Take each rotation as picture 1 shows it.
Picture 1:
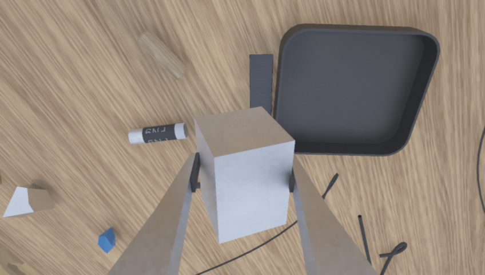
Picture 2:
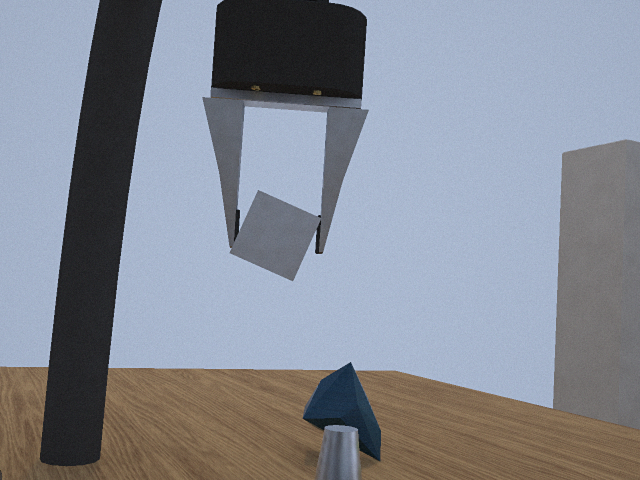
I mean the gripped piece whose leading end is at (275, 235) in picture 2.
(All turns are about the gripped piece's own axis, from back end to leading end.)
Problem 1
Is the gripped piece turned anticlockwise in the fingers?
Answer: yes

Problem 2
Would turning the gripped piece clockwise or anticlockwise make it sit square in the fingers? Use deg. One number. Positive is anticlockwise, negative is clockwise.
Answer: -20
